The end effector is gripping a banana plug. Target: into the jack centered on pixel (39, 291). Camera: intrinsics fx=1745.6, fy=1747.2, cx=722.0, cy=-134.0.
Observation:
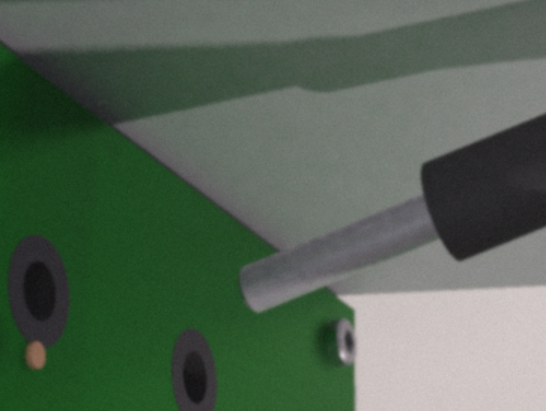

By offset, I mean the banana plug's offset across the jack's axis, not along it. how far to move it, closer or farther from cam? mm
closer, 11.0 mm

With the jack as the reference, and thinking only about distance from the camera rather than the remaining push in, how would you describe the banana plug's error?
Further from the camera than the target

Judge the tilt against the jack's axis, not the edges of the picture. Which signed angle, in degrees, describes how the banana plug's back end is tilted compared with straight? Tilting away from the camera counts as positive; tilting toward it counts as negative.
+2.6°

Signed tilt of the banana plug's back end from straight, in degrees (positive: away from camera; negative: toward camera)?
+2.6°

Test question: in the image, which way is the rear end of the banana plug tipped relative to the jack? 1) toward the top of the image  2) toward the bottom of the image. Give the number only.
1

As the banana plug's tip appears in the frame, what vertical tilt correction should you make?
Tip tilted up

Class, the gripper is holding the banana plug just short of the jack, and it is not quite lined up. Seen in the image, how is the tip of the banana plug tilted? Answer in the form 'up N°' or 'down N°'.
down 10.6°

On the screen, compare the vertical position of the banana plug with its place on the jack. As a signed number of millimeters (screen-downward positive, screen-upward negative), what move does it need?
-3.3 mm
